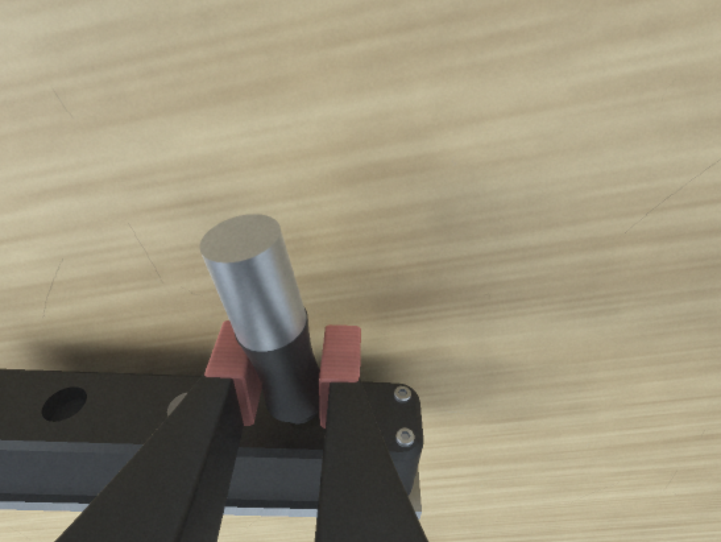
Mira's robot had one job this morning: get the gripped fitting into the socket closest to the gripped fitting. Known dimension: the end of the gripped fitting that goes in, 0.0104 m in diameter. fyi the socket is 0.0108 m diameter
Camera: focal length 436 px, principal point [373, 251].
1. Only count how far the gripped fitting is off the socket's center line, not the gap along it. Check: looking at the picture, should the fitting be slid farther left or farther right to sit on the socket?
Farther right
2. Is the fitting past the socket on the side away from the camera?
No
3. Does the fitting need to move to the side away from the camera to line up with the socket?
Yes
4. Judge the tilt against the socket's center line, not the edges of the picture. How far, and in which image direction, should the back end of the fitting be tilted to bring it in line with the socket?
8.9° to the right
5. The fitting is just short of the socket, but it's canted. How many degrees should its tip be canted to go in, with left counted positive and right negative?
+8.9°
